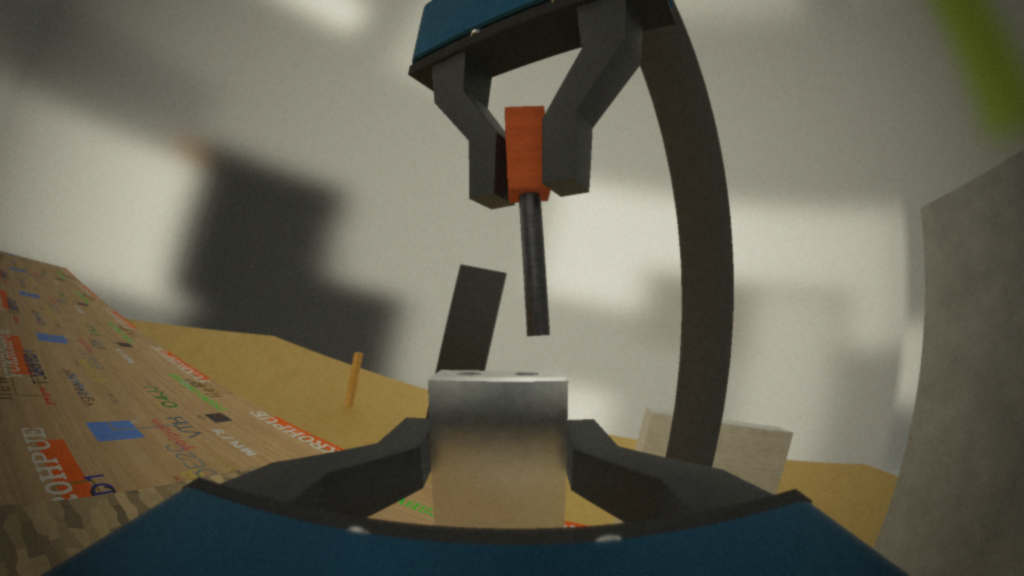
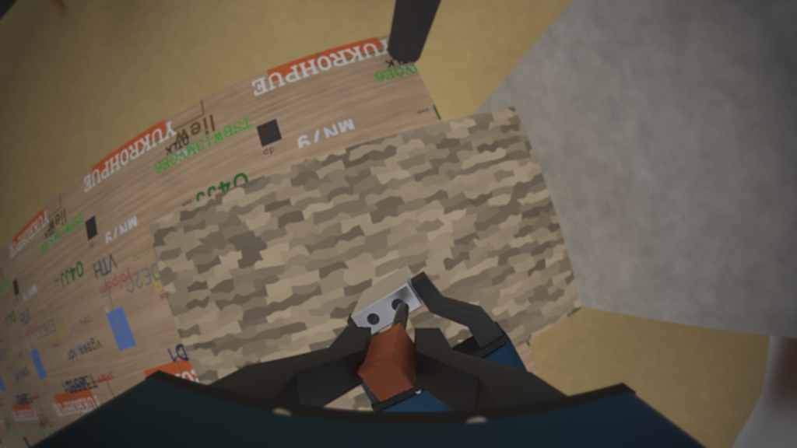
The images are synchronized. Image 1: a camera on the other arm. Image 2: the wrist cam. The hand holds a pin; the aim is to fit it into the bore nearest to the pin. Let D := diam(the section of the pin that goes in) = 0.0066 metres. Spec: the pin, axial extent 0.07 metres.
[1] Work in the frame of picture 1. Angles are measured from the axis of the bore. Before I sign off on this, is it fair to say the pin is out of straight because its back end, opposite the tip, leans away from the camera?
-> Yes
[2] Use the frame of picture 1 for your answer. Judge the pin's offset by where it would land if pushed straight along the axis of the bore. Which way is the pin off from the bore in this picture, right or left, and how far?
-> Right, 3.4 mm
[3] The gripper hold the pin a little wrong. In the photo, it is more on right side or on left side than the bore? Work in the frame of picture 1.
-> Right side
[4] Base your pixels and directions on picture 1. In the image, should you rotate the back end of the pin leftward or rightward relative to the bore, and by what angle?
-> Rightward, 3°
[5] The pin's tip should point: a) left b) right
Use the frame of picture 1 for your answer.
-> a
